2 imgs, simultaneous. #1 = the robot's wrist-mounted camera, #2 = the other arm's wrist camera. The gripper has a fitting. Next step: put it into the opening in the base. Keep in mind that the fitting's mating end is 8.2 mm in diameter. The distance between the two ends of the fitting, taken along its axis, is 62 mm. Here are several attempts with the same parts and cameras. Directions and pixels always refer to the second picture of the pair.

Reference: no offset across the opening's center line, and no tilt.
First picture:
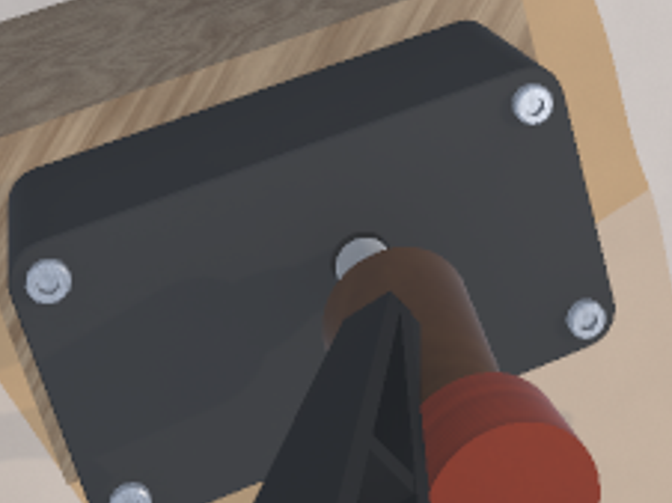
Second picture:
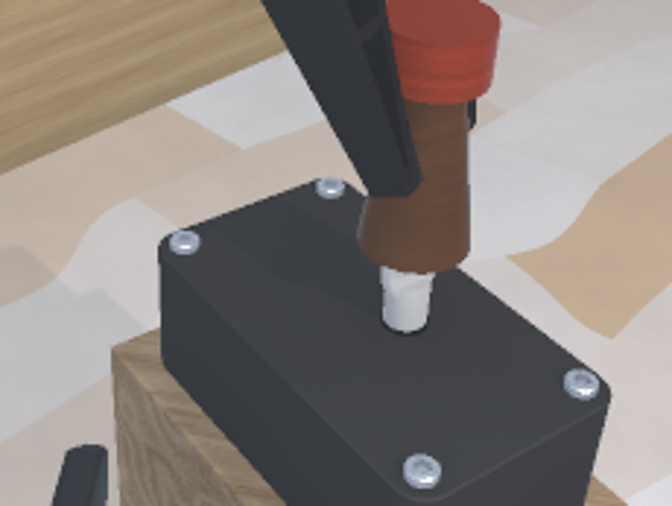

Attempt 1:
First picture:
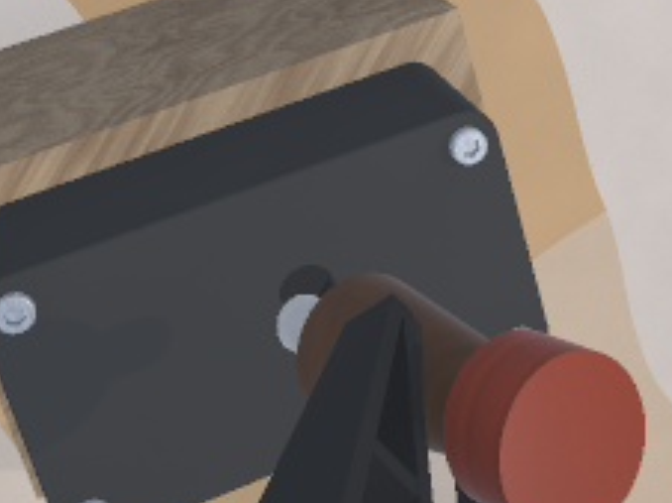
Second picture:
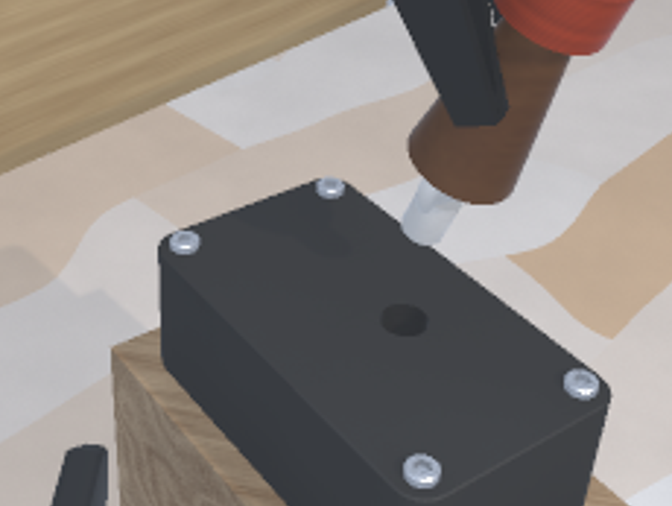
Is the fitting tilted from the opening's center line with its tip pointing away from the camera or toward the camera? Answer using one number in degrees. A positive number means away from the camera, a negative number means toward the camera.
8.5

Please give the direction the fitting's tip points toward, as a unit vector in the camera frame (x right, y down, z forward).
[-0.30, 0.67, 0.68]

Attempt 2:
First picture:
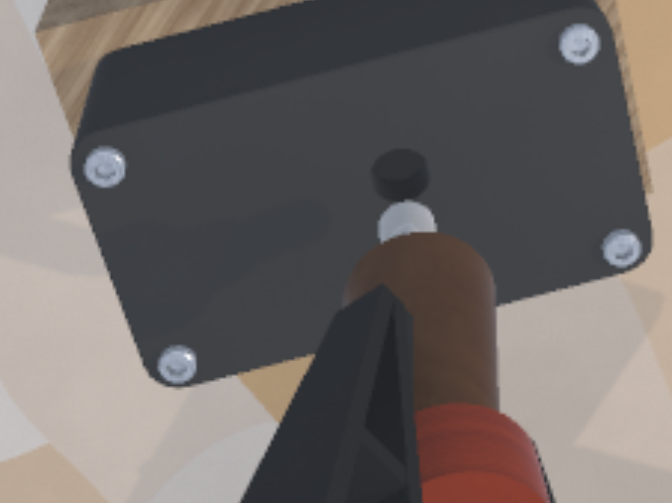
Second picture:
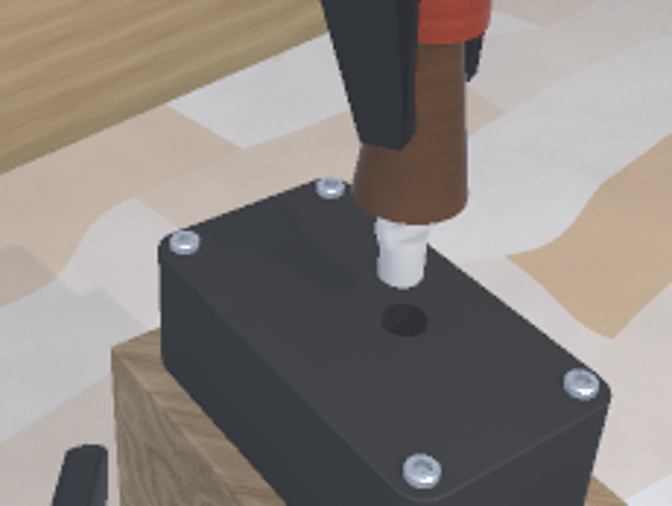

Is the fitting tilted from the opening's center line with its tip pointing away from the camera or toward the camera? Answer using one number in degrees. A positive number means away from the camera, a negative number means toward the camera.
-0.2

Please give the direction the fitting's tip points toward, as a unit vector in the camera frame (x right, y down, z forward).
[-0.03, 0.83, 0.56]

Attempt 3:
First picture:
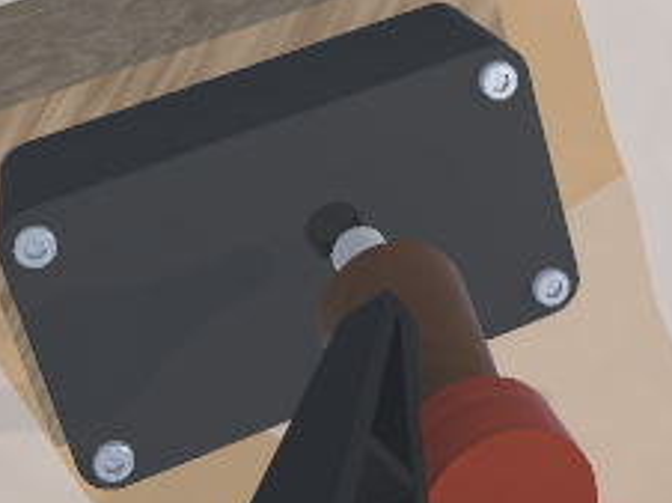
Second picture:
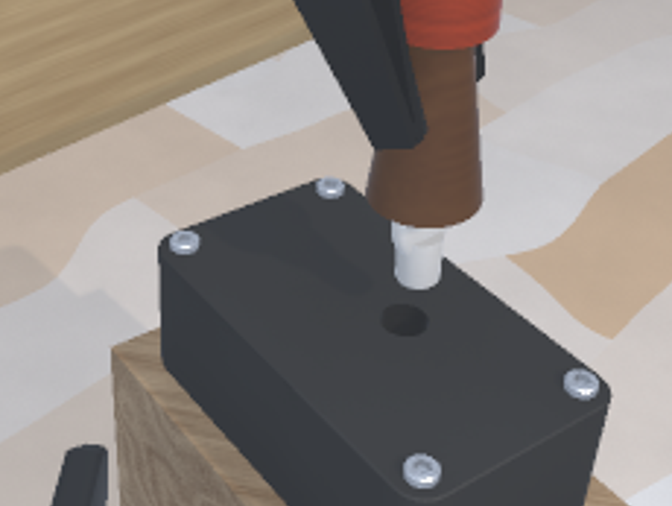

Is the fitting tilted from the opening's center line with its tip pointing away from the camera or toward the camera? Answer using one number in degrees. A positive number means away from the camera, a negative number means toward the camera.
1.3

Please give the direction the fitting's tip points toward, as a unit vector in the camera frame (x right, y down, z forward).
[0.01, 0.82, 0.57]
